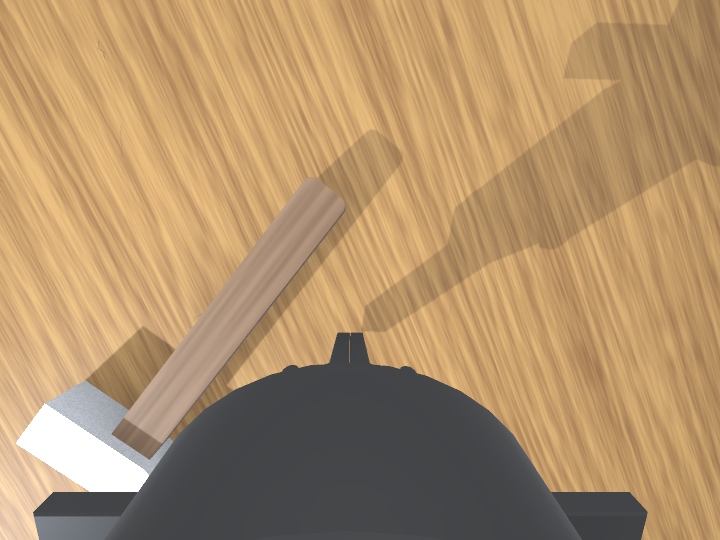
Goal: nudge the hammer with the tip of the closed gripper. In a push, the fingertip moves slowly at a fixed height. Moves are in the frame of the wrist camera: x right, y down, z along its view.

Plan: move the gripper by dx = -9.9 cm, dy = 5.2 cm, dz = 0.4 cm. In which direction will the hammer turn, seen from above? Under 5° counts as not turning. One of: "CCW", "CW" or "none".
none

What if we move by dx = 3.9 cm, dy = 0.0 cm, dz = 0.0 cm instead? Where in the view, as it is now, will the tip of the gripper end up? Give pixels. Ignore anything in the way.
(433, 343)
